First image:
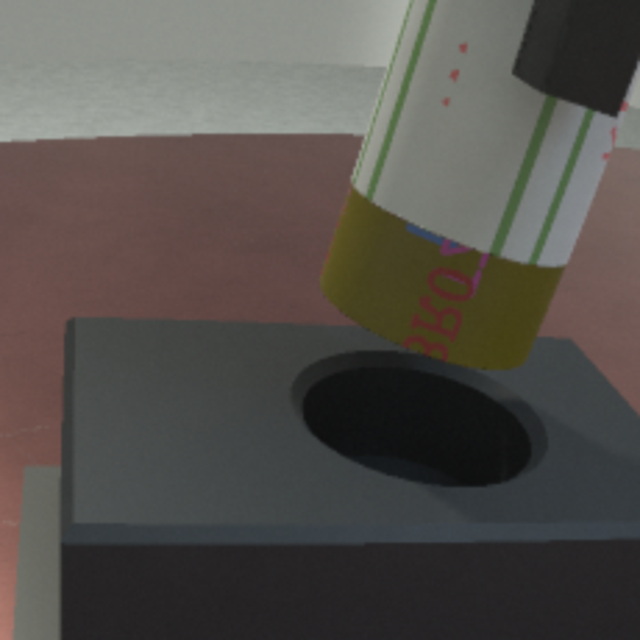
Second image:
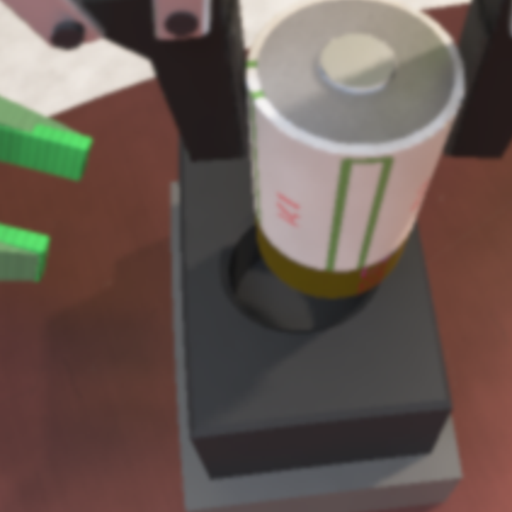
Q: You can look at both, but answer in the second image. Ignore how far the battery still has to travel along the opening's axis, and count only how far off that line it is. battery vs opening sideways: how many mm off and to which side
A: 6.9 mm, right
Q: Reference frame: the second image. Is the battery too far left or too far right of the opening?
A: right
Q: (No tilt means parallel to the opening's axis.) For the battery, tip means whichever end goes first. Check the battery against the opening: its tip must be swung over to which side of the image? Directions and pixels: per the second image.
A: Right
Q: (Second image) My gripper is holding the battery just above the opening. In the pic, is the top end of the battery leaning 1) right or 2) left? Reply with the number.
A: 1
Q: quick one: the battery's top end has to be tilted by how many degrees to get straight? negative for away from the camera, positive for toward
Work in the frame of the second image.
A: -9°
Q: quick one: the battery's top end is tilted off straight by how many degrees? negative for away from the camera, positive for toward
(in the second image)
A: +9°
